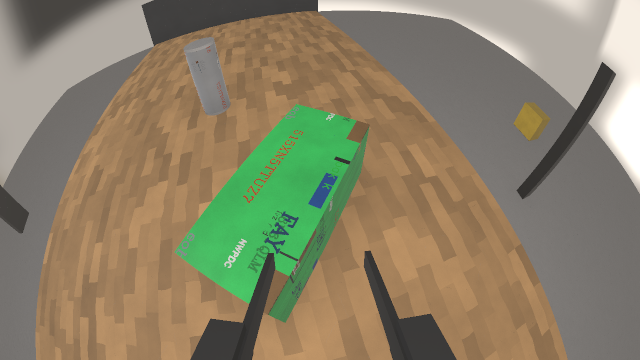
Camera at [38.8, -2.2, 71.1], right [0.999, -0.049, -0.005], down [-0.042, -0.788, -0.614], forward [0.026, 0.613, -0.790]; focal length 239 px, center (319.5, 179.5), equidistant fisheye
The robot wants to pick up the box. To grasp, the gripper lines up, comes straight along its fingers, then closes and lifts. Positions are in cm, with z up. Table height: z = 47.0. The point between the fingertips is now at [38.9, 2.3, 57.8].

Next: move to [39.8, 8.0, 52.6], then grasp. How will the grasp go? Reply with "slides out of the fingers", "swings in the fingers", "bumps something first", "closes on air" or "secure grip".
bumps something first

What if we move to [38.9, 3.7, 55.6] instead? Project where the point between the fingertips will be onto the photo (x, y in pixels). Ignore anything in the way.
[318, 250]

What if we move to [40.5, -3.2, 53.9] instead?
[348, 349]

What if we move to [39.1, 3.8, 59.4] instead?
[321, 223]

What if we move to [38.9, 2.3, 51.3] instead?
[320, 284]

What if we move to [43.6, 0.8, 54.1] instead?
[386, 290]

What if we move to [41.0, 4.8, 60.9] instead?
[356, 191]

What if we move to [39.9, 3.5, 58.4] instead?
[334, 236]

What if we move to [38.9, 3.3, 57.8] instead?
[318, 243]
